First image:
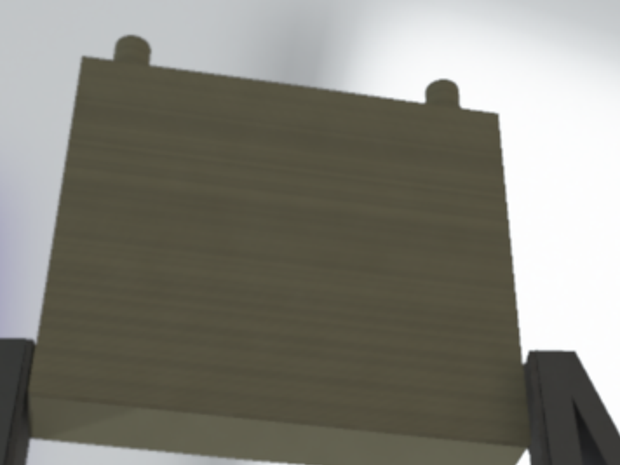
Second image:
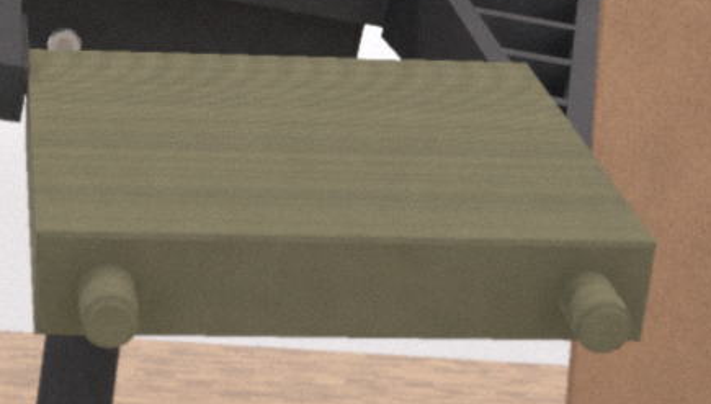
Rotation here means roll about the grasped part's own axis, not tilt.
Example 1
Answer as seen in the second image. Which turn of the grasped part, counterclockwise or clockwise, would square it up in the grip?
Clockwise
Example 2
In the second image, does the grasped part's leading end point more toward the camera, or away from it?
Toward
